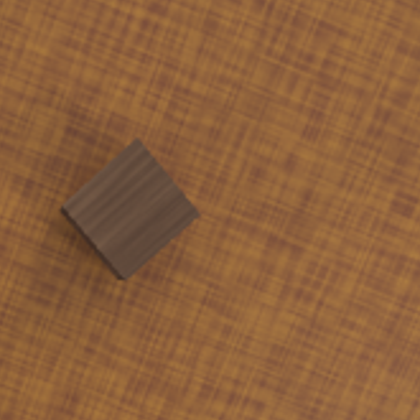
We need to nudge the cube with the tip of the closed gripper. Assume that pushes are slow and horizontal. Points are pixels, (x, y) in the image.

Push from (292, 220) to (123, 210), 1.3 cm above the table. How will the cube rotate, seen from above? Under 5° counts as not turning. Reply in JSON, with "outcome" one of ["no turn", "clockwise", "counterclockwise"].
{"outcome": "no turn"}
